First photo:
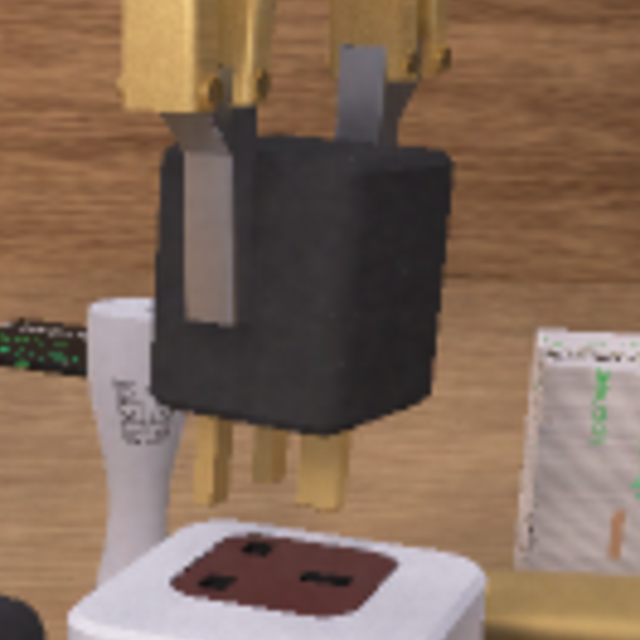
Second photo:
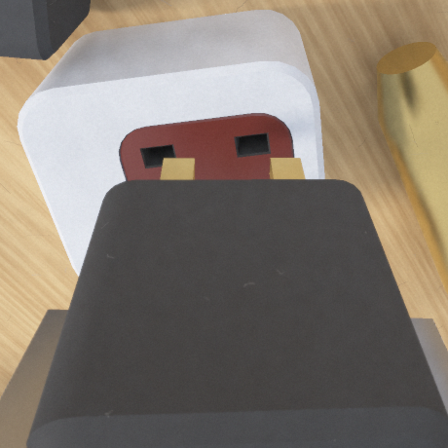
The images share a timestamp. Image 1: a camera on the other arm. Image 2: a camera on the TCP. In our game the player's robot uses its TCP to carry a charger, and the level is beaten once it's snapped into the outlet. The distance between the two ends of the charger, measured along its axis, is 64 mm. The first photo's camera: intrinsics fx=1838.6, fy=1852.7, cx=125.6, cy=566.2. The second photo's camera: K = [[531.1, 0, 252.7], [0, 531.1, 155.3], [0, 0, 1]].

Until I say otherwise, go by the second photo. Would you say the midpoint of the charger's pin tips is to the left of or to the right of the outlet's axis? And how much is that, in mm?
5 mm right

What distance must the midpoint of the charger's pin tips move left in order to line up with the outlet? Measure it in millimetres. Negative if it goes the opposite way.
5

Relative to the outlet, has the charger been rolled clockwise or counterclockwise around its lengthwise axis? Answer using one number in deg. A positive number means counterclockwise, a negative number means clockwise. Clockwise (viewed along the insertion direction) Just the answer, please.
-9

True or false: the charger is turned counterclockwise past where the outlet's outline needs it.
False

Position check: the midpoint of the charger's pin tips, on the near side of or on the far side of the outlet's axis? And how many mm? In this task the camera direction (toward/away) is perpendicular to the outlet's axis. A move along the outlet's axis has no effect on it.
4 mm to the near side

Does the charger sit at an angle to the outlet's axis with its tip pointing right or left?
Left

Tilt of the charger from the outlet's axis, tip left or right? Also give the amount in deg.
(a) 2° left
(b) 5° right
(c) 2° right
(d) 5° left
a

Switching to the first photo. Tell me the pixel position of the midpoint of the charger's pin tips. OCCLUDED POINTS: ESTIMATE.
(284, 500)

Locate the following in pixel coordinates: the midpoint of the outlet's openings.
(286, 572)

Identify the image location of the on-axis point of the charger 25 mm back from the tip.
(294, 367)

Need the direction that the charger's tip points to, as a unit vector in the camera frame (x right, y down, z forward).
[-0.05, 0.95, 0.29]

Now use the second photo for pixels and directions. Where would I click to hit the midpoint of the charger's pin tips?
(231, 201)

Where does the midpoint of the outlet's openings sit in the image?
(212, 184)

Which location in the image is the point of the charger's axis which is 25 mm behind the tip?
(234, 284)

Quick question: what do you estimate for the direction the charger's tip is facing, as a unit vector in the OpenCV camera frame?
[-0.05, -0.52, 0.85]

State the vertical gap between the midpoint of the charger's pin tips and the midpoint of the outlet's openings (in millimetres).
12

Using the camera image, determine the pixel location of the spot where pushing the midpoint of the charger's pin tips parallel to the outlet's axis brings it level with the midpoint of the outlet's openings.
(232, 171)

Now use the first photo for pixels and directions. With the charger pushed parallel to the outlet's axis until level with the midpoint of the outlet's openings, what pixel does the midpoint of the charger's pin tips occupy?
(281, 561)

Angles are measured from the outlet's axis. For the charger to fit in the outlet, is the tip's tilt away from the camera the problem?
No

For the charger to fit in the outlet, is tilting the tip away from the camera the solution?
Yes
